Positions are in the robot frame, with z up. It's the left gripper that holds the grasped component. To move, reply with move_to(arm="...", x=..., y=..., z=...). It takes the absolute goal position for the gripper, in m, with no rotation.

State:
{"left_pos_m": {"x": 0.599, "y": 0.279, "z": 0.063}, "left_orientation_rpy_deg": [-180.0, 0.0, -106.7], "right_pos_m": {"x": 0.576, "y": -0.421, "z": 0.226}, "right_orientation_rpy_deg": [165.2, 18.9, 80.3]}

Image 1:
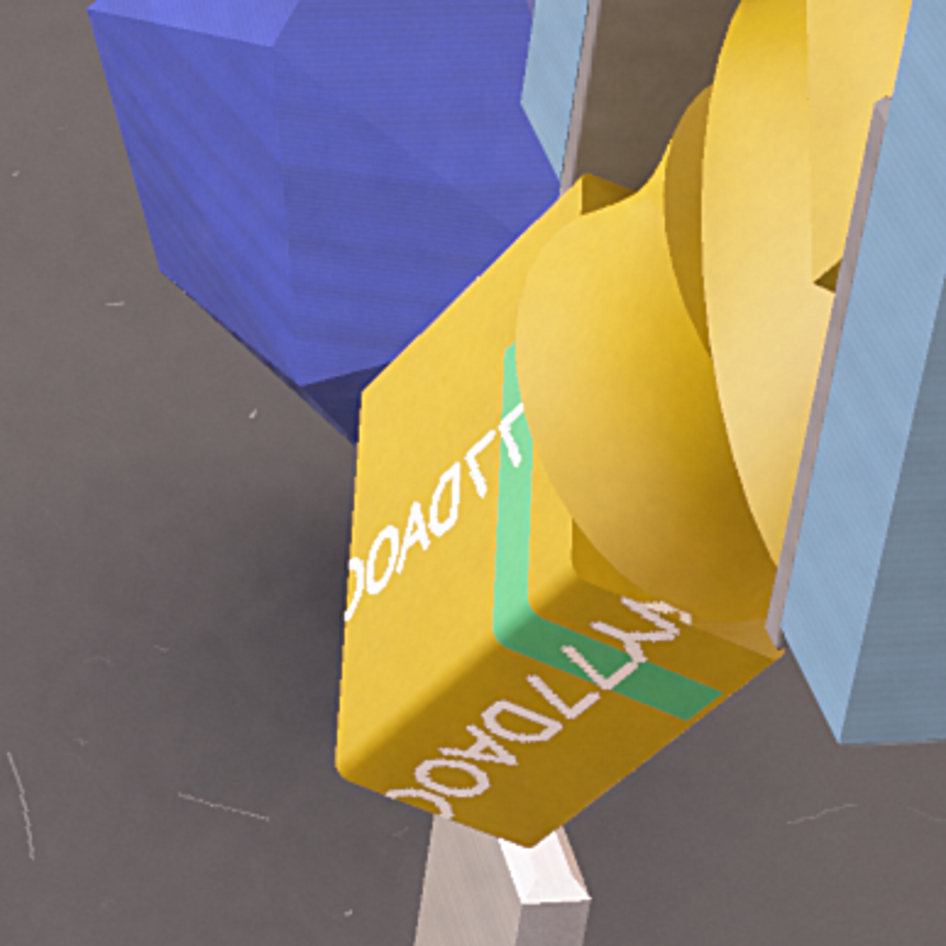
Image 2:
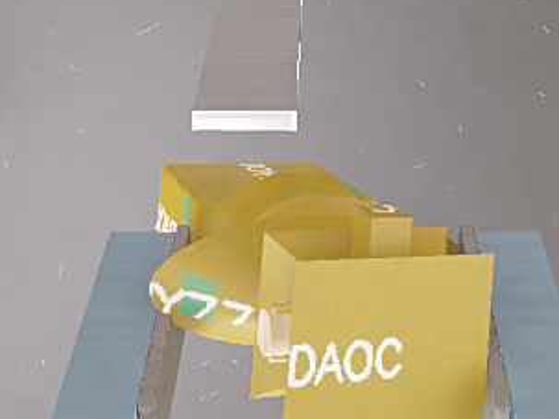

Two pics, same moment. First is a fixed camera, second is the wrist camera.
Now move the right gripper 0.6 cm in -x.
move_to(arm="right", x=0.570, y=-0.421, z=0.226)
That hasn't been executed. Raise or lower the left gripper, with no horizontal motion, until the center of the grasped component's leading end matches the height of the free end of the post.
move_to(arm="left", x=0.599, y=0.279, z=0.050)
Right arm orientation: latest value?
[165.2, 18.9, 80.3]
